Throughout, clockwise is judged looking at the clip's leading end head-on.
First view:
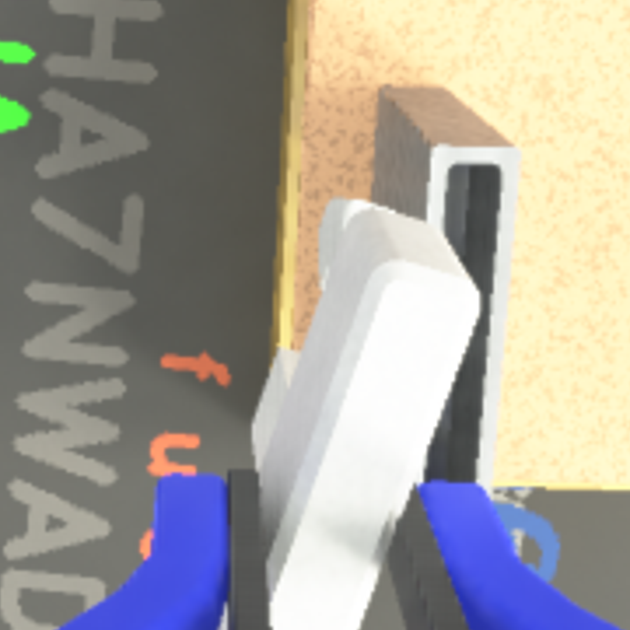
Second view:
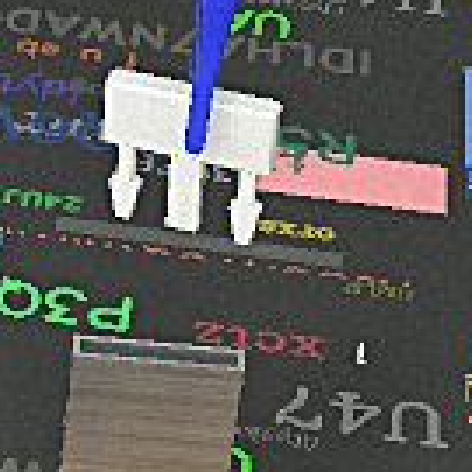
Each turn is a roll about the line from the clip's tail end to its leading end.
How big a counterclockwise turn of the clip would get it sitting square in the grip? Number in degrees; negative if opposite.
-16
